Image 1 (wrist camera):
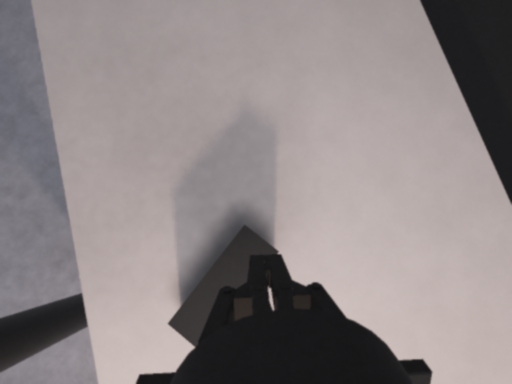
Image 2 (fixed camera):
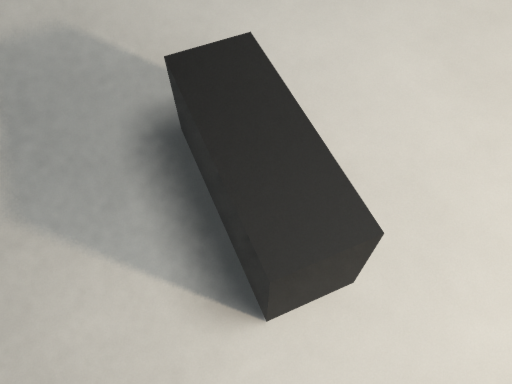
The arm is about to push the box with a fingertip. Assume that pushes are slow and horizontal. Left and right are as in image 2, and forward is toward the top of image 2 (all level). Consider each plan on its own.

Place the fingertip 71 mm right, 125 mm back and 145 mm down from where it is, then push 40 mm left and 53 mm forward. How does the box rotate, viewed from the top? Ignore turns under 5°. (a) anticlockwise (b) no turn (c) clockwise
b

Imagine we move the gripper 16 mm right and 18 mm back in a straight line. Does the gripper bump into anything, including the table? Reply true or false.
false

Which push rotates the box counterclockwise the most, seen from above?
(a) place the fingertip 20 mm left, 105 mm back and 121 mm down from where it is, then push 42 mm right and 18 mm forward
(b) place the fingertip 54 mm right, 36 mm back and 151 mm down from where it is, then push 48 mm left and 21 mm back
(a)

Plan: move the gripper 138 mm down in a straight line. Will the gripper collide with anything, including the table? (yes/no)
yes

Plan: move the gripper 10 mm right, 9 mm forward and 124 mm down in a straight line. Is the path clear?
No.

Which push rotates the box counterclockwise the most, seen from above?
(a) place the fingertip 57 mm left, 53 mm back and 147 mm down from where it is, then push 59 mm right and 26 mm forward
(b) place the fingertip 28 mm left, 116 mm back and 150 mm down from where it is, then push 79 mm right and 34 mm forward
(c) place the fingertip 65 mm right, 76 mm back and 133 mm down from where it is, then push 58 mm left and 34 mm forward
(b)
